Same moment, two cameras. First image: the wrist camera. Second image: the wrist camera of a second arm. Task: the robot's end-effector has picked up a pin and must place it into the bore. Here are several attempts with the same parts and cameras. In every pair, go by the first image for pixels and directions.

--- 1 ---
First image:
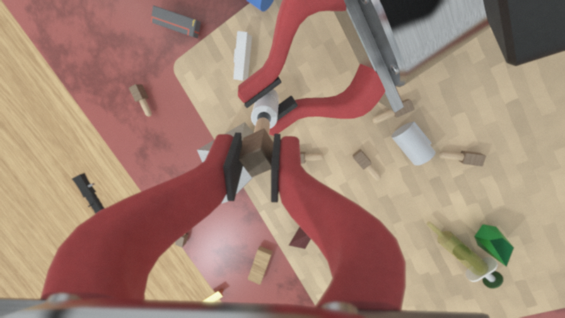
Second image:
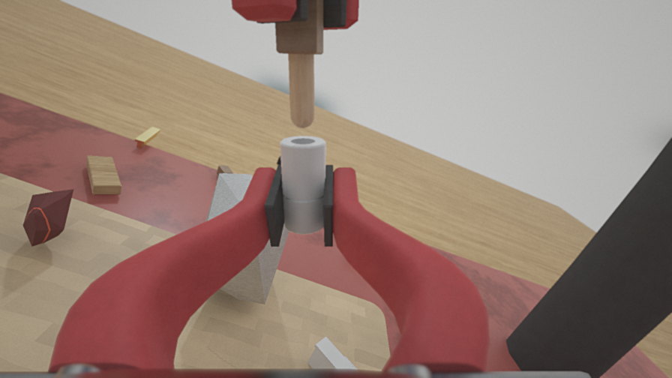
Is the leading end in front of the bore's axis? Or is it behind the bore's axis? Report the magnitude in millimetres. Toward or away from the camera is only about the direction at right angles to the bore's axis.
0 mm

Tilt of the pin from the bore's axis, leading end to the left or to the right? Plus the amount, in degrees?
0°

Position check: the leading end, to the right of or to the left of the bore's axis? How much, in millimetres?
0 mm

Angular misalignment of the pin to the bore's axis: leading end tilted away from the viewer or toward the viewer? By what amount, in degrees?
0°

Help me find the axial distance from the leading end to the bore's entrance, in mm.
4 mm

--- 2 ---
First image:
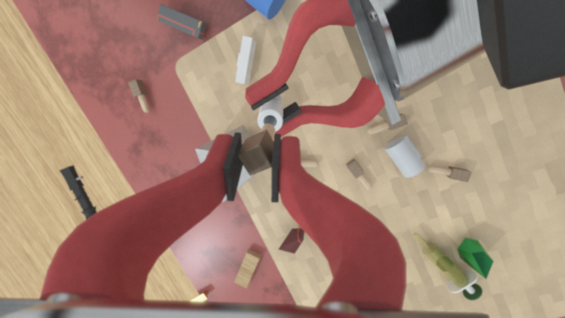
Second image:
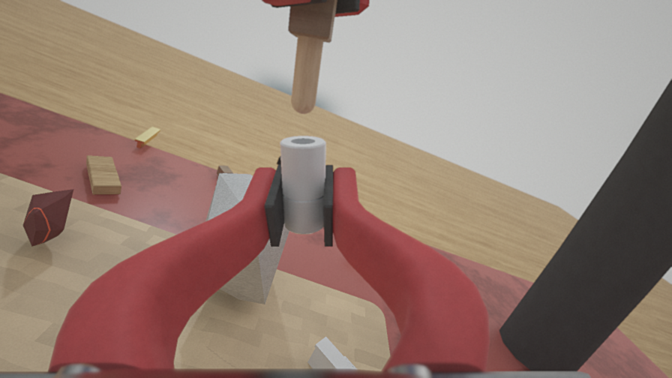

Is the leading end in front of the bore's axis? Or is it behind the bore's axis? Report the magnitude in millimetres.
0 mm

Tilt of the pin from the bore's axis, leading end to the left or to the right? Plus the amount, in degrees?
right, 6°

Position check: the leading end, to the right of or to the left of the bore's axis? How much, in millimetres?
0 mm

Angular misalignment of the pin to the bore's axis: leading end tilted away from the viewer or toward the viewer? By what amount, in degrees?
away, 5°

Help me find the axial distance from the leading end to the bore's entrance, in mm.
7 mm

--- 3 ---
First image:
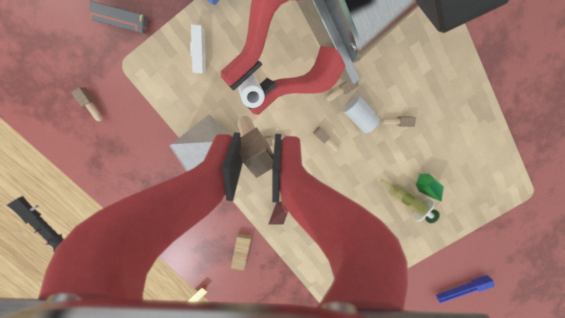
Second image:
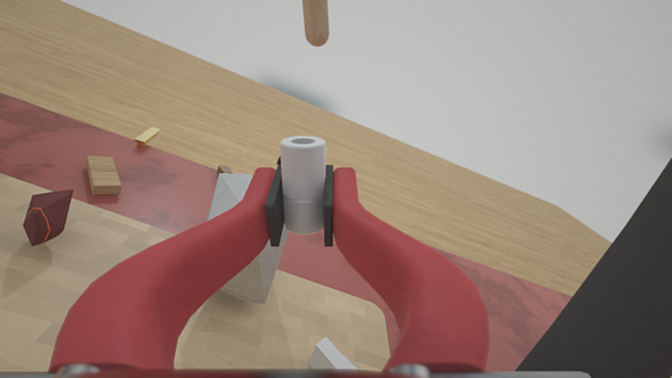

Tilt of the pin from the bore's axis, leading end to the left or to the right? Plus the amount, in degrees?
left, 2°

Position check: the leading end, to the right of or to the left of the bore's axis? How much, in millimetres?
left, 8 mm

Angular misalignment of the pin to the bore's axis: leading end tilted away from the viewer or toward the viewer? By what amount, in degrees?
toward, 4°

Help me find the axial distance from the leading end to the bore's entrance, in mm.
24 mm

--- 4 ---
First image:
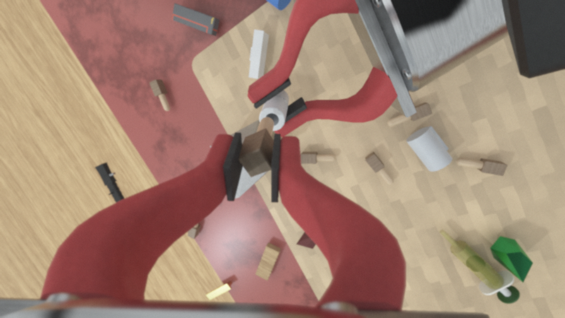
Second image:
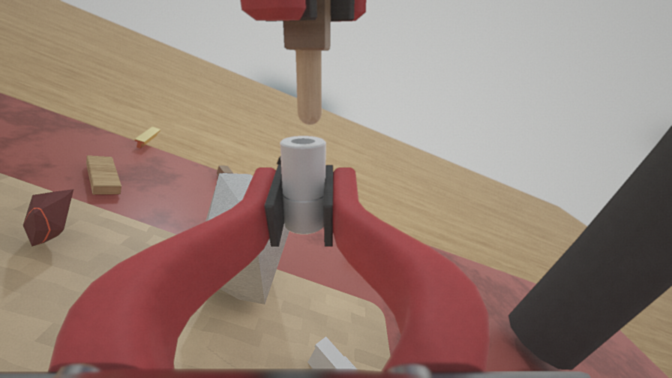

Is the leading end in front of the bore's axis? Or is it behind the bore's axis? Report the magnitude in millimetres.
in front, 1 mm

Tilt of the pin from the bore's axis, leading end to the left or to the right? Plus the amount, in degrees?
left, 1°

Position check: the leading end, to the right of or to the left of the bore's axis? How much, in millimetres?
left, 2 mm

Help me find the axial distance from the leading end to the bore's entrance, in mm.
5 mm

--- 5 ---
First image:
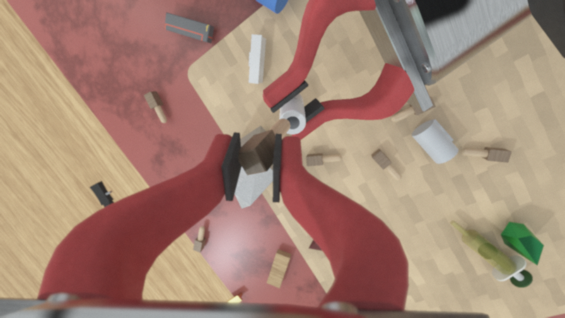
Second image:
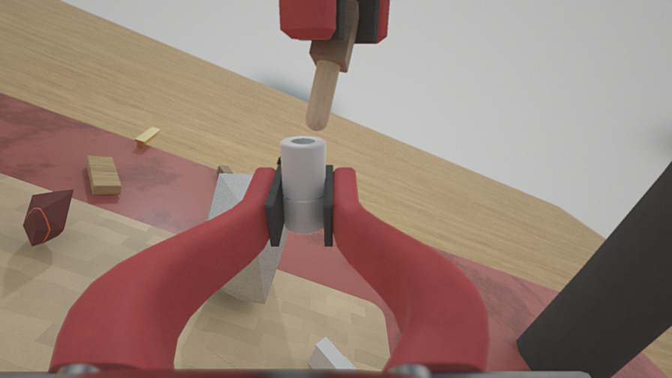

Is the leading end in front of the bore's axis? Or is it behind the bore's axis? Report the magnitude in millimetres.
in front, 1 mm

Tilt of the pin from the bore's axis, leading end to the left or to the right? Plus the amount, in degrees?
right, 22°

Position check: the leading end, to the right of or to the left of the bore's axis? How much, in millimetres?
left, 3 mm

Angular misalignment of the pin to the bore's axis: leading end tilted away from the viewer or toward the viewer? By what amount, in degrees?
toward, 1°

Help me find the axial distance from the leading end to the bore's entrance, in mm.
3 mm

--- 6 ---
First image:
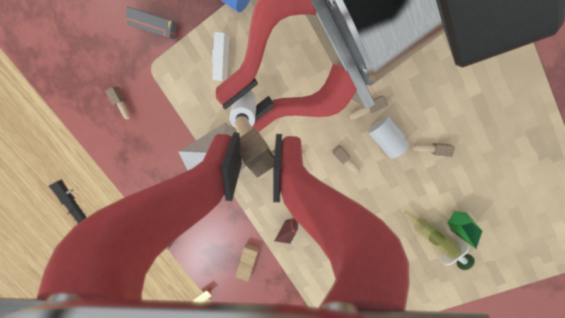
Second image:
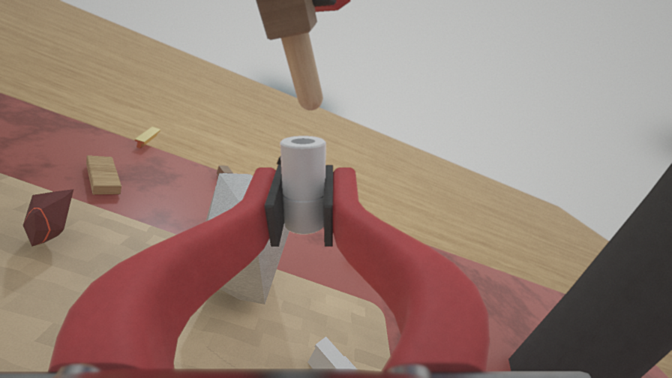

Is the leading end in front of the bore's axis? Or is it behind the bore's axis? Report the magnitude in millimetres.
in front, 4 mm

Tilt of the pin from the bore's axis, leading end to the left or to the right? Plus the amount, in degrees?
left, 18°

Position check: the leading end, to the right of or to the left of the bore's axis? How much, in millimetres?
left, 1 mm

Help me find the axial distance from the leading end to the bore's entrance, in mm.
9 mm
